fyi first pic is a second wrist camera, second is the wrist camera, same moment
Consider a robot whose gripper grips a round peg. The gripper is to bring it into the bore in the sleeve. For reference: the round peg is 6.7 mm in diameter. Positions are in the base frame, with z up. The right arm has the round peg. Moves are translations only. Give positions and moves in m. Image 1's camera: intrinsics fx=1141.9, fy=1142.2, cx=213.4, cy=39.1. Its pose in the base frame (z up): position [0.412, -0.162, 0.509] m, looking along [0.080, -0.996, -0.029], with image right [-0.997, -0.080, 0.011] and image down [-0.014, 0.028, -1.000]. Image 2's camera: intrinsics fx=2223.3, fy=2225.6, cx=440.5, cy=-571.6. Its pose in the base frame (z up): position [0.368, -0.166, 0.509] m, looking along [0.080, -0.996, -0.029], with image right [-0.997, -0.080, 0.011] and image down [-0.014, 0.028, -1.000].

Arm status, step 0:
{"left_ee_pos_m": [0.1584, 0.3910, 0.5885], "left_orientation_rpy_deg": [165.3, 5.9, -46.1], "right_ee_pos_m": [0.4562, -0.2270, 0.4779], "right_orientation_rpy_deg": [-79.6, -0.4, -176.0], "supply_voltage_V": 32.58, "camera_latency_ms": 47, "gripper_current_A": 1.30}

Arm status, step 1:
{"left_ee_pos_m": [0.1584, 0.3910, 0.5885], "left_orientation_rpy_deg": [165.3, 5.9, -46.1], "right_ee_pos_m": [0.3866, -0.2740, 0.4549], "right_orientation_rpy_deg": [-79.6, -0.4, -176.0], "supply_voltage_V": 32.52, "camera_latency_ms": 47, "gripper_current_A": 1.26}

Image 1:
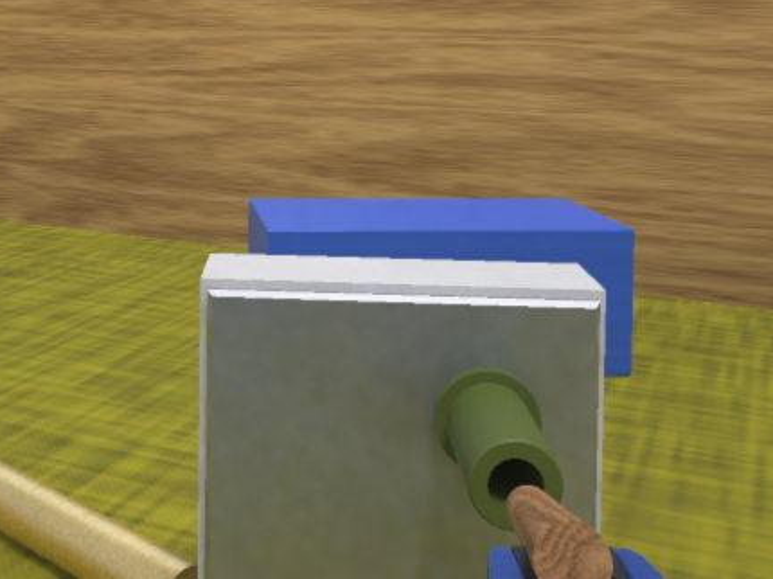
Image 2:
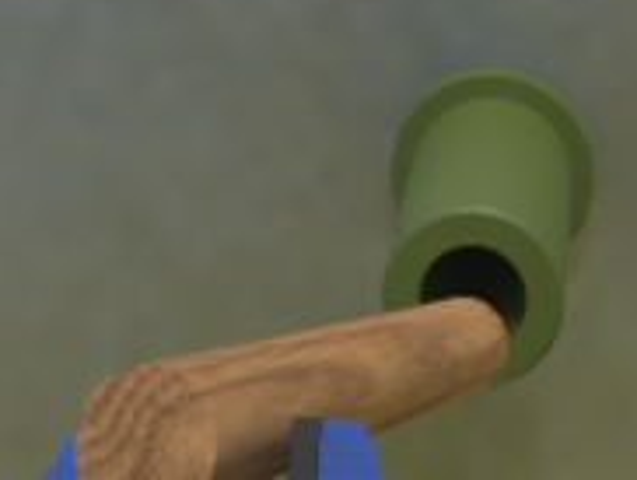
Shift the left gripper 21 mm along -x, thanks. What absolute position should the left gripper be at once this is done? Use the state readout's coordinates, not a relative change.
[0.1374, 0.3910, 0.5885]
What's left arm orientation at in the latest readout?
[165.3, 5.9, -46.1]
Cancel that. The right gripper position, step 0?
[0.4562, -0.2270, 0.4779]
